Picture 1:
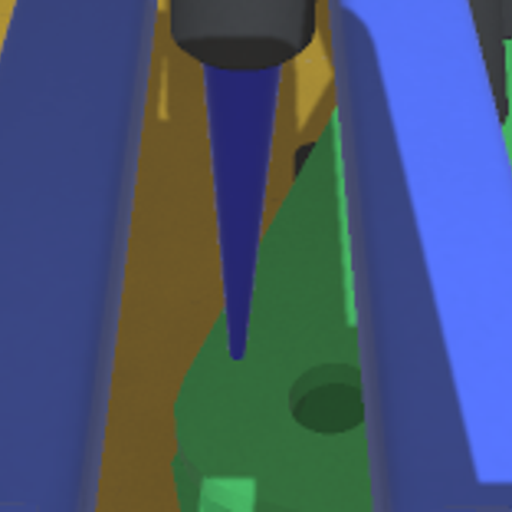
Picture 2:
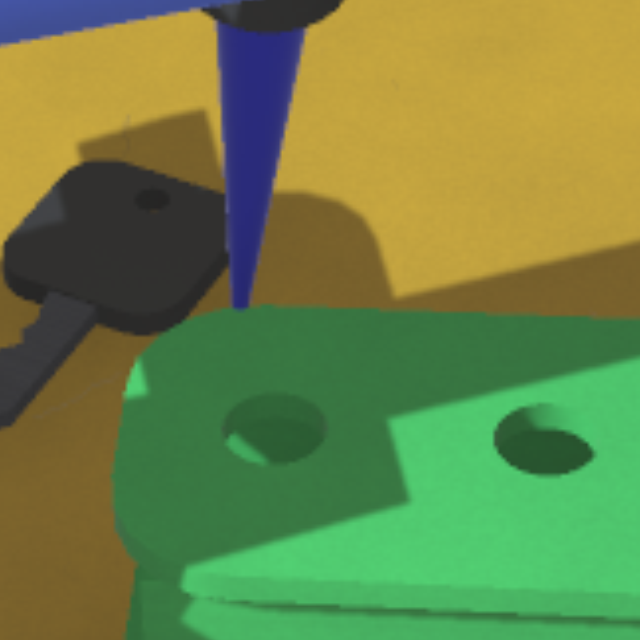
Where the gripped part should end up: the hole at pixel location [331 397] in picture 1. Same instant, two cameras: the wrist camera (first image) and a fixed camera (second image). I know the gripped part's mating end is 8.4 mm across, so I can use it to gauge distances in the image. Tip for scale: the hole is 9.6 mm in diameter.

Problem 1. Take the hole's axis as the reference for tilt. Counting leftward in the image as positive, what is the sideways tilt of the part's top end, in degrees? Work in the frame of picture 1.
-8°

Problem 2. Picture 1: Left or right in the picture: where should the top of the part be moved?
Left

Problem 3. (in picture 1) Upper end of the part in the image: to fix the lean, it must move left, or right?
left

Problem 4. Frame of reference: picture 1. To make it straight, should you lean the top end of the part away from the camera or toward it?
toward

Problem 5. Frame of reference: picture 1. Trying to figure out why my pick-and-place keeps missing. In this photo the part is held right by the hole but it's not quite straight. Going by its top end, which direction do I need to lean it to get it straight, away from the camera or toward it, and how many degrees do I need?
Toward the camera, 2°

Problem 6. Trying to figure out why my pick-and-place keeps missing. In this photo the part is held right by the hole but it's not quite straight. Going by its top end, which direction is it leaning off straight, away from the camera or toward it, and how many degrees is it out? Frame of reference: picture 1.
Away from the camera, 2°

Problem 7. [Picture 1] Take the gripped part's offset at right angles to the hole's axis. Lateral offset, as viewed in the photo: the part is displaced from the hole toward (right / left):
Left
